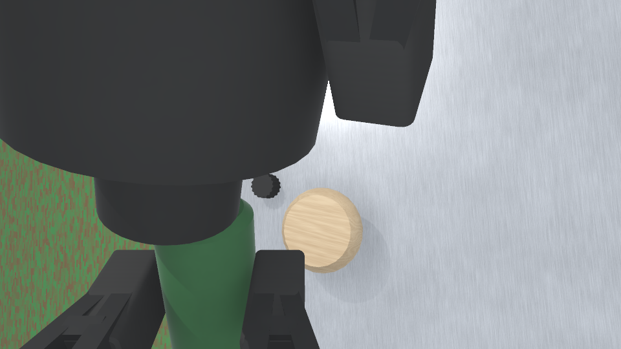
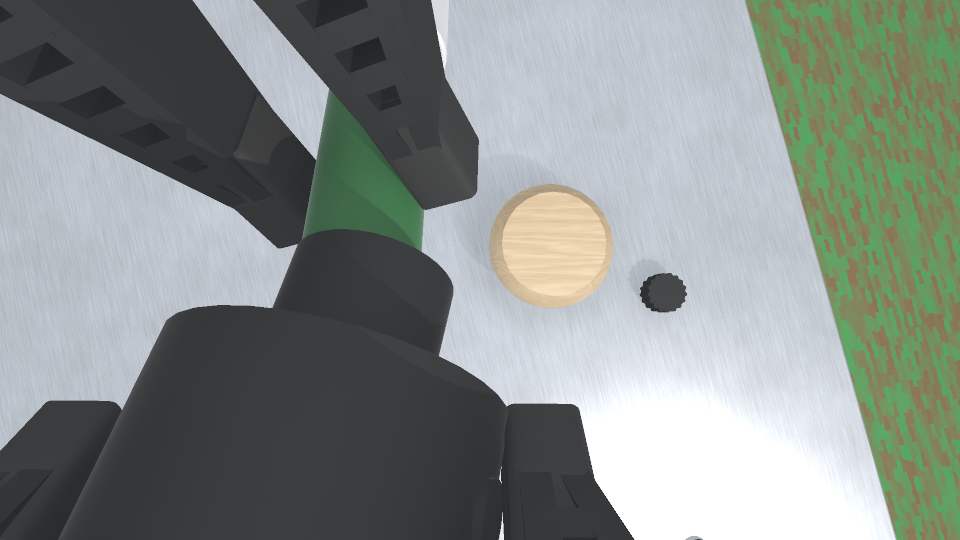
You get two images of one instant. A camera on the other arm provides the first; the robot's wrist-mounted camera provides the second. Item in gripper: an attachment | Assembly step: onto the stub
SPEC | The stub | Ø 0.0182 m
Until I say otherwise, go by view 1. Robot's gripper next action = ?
Tilt the attachment's back end 8 degrees left and 7 degrees away from the camera, pivoting on its leading end. Move the attachment 5.0 mm right and 0.8 mm away from the camera. Then guide it straight on.
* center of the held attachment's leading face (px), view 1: (172, 203)
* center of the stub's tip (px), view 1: (202, 208)
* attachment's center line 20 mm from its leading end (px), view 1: (174, 92)
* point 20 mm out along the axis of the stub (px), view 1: (190, 98)
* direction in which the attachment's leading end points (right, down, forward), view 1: [-0.18, 0.87, 0.46]
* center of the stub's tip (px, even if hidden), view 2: (359, 274)
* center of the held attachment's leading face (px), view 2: (375, 274)
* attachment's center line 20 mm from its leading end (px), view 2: (333, 408)
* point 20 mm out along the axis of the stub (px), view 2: (344, 404)
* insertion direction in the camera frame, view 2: [0.00, -0.86, 0.51]
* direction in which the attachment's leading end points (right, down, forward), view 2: [0.18, -0.85, 0.50]
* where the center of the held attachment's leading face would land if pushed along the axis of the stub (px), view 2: (376, 261)
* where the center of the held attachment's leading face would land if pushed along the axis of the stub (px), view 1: (173, 214)
